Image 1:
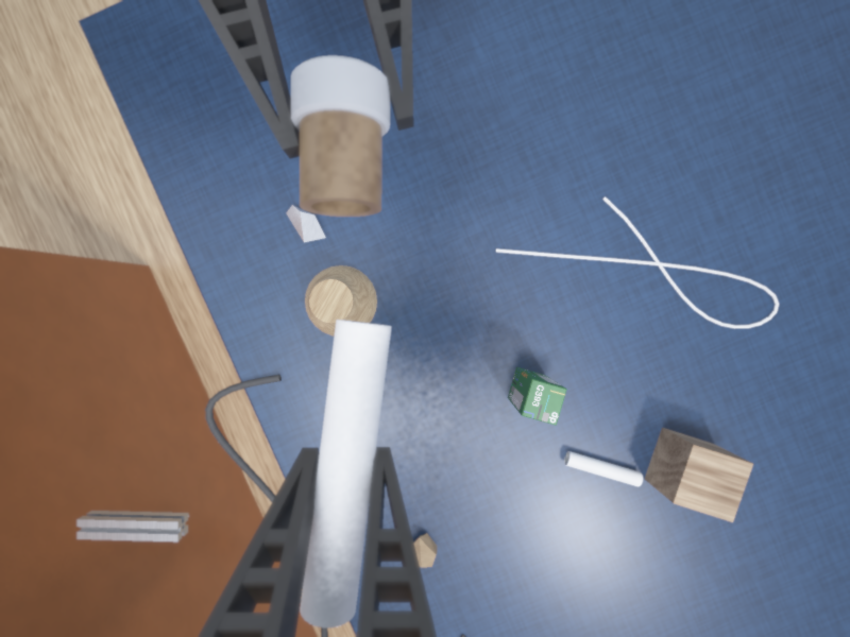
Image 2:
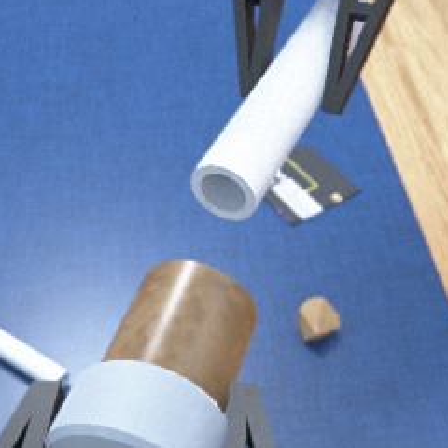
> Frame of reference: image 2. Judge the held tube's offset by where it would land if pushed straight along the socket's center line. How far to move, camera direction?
3 mm toward the camera.
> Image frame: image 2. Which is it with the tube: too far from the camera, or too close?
Too far from the camera, 3 mm.
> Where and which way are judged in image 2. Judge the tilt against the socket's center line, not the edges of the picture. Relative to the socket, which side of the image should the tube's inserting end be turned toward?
Right
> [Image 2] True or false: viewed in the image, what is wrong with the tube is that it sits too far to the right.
False
